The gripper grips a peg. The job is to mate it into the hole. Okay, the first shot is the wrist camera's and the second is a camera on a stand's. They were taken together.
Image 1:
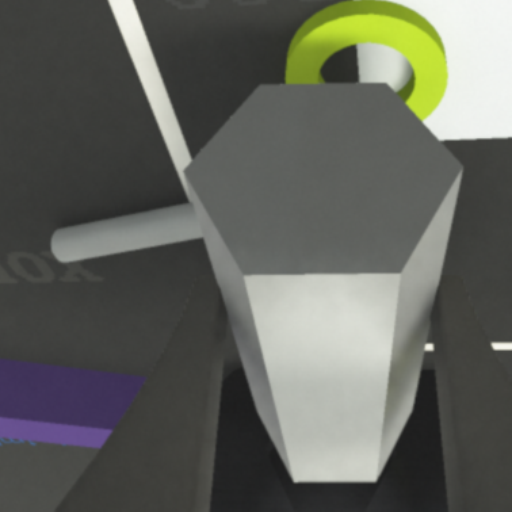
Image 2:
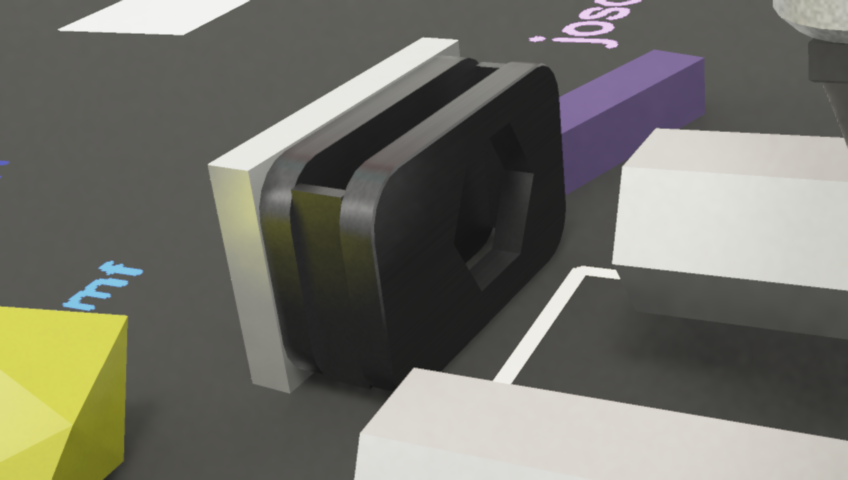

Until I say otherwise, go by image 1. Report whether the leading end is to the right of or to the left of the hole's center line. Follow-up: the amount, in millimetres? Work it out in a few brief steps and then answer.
Leading end at [334, 411], hole at [330, 450]
Gap along the axis ≈ 35.3 mm
Pushed straight in, it lands at [333, 460]
Its miss has a component of 3.0 px right
Scale that way ≈ 3.53 px/mm
Offset = 3.0 / 3.53 = 0.8 mm
Answer: 0.8 mm right
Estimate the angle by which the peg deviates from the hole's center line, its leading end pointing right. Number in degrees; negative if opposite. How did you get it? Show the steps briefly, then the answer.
Leading end at [334, 411]
50 mm back along its center line: [329, 316]
If it were straight, that would be at [336, 305]
The difference has a component of 6.6 px left
At about 5.43 px/mm, that's 6.6 / 5.43 = 1.2 mm
Its rear end leans asin(1.2 / 50) = 1° that way, so its leading end points right
Answer: 1
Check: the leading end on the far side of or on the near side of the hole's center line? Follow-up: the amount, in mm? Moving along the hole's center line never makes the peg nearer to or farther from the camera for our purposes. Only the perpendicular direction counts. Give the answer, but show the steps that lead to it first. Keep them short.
Image 1: leading end at [334, 411], hole at [330, 450]
Image 2: leading end at [646, 220], hole at [495, 206]
Let g be the gap along the axis, d the offset away from image 1's camera, and s the offset to the right in image 1
s ≈ 0.8 mm
In image 1 it looks 9.0 mm out along the axis: 0.32 g + 0.95 d - 0.01 s = 9.0
In image 2 it looks 30.6 mm out along the axis: 0.89 g + 0.22 d - 0.4 s = 30.6
Solving: g = 35.3 mm, d = -2.4 mm
Answer: 2.4 mm to the near side
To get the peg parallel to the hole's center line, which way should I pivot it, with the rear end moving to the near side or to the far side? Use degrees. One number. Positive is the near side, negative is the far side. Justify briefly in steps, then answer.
If it were straight, the peg would be seen about 22° from end-on
It's seen about 19° from end-on
Its rear end leans 22 - 19 = 3° to the near side, so its leading end points to the far side
Answer: -3
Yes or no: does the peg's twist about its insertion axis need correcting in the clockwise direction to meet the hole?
Yes
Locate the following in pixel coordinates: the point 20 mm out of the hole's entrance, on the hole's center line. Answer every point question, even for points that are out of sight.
[331, 424]
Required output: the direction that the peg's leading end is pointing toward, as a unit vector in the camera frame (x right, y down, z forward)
[0.02, 0.61, 0.80]
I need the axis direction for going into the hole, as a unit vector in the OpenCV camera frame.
[0.00, 0.64, 0.77]
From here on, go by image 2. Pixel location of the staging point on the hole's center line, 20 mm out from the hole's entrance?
[579, 219]
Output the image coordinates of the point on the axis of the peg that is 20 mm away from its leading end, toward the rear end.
[744, 229]
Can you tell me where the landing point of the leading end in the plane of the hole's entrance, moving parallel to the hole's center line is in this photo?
[492, 197]
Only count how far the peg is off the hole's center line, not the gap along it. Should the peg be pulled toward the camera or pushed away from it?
pushed
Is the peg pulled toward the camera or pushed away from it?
pulled
